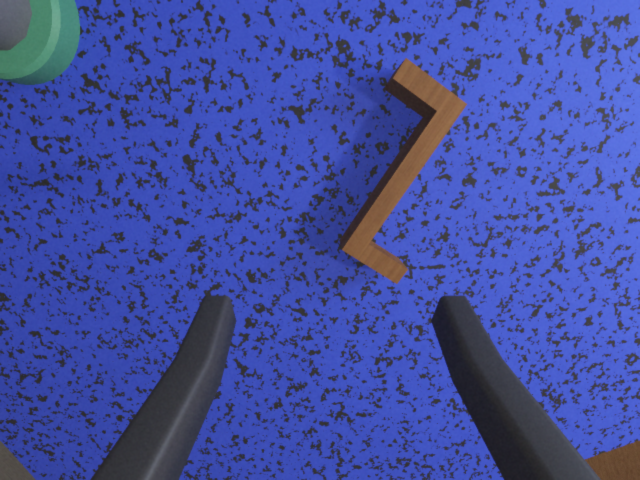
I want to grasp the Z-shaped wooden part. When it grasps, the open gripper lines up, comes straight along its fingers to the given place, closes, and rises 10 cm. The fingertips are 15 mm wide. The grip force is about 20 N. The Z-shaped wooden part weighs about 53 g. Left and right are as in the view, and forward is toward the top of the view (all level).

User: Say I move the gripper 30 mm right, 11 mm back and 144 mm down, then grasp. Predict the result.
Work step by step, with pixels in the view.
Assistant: Open fingertips: (318, 239) and (404, 239)
Their height above the table: 9 mm
Way in: clear.
The fingers overlap it by 26 mm from their tips.
Width at the pads: 43 mm
Once gripped, the pads press on it about 20° from head-on.
Weight: about 53 g
Center of mass: (396, 179)
The pads can hold that.
Answer: It's held firmly, and lifts cleanly.
